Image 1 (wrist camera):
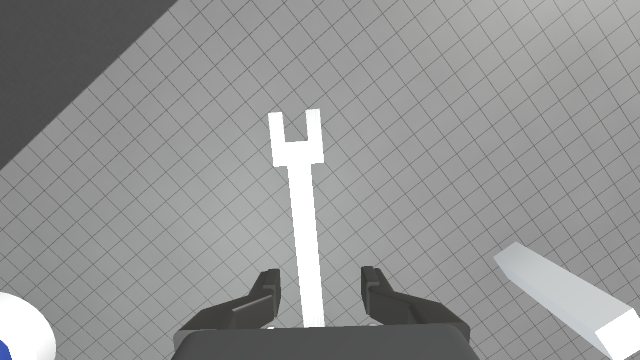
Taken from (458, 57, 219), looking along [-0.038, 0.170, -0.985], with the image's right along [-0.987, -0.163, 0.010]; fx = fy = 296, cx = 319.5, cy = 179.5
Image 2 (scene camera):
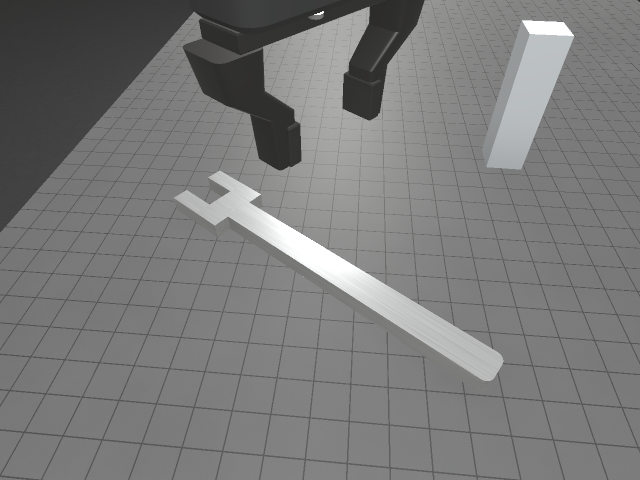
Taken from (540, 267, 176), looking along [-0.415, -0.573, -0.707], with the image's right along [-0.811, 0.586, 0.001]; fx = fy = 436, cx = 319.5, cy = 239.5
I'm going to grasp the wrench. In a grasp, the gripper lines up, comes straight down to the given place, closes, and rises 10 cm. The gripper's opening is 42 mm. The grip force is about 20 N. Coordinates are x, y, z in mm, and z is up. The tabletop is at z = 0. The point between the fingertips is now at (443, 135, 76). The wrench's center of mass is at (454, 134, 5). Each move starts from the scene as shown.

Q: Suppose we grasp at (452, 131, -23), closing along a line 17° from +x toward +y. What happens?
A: A finger hits the table on the way in.

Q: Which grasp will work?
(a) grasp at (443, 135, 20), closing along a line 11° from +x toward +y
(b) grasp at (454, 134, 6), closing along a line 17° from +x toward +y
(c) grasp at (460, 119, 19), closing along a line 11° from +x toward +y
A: (b)

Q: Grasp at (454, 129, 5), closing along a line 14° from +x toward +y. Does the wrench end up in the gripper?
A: Yes.

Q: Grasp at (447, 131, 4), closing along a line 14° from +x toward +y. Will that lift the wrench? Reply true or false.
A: true

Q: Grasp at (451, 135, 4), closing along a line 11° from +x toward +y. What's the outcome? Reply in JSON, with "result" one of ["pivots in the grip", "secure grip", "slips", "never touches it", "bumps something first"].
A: {"result": "secure grip"}

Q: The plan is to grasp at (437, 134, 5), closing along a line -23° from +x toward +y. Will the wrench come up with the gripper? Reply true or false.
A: false

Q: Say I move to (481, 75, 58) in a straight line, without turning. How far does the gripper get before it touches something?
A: All the way

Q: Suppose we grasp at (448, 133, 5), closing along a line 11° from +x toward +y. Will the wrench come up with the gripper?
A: Yes.

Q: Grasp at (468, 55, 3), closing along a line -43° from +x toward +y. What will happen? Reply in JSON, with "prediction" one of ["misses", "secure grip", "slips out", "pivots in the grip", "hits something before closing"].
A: {"prediction": "hits something before closing"}
